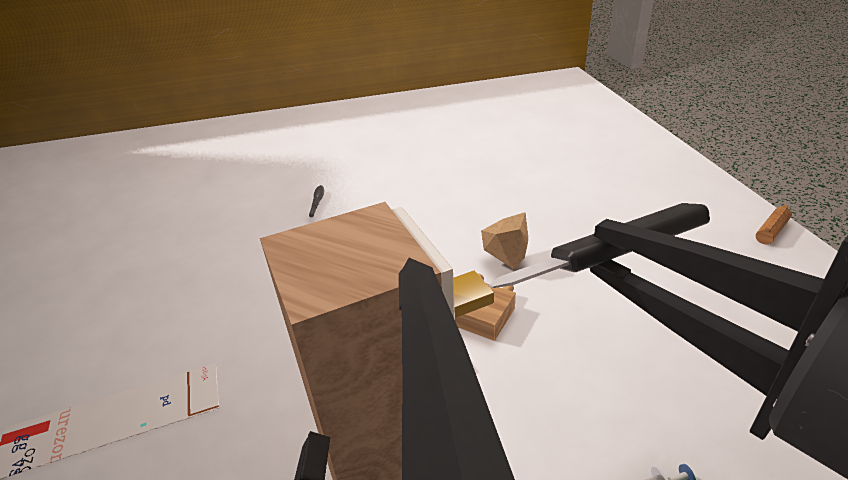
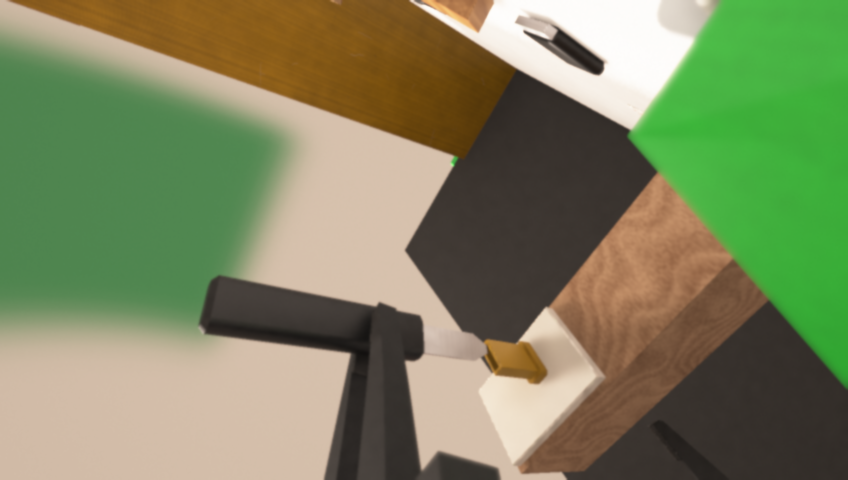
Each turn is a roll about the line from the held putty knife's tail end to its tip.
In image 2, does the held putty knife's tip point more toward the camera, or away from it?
away
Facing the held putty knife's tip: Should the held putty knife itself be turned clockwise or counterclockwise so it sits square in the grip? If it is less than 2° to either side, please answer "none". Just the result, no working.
clockwise
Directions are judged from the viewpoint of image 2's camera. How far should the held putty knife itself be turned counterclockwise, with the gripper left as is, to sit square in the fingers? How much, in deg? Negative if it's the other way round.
26
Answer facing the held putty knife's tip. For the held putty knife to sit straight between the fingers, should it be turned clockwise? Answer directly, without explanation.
yes
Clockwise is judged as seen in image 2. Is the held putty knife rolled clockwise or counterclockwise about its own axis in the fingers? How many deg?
clockwise, 26°
